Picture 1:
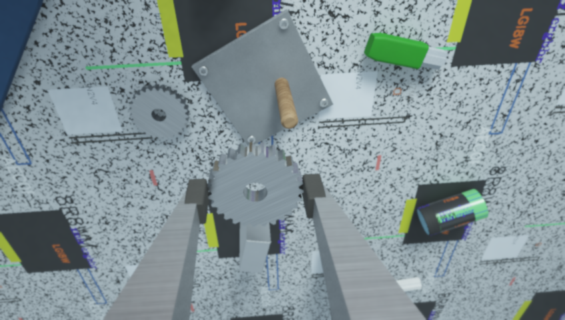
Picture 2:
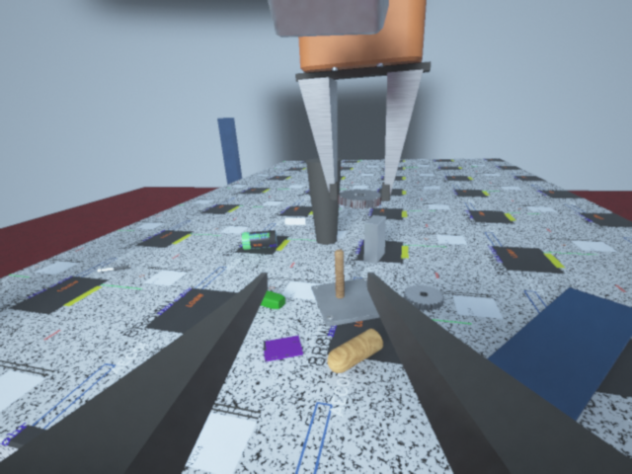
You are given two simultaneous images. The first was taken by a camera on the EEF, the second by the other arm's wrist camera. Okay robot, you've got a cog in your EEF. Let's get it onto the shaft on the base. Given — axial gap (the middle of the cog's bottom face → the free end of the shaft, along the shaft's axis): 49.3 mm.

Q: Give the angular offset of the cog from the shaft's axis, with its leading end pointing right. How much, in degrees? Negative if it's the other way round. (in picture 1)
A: 2
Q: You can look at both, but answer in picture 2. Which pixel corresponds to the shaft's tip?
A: [339, 250]
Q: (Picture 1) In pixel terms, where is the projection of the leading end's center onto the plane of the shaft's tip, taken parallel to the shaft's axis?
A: [253, 124]
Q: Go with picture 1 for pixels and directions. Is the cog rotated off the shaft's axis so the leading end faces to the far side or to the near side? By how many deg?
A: Far side, 2°
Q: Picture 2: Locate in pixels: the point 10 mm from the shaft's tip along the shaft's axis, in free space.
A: [338, 241]
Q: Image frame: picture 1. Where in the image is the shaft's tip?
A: [289, 122]
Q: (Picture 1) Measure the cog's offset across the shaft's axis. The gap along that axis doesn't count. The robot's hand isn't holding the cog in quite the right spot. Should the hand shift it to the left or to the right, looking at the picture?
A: It should shift it to the right.
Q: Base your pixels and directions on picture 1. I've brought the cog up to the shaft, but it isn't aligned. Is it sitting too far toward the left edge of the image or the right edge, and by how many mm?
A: The left edge, 19.9 mm
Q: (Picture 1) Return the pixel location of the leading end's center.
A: [255, 181]
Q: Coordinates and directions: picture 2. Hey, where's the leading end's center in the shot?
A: [359, 202]
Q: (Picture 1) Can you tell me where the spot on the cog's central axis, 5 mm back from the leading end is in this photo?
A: [255, 188]
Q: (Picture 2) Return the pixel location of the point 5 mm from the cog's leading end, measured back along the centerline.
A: [359, 197]
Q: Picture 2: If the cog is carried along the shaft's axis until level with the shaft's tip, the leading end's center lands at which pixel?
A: [359, 251]
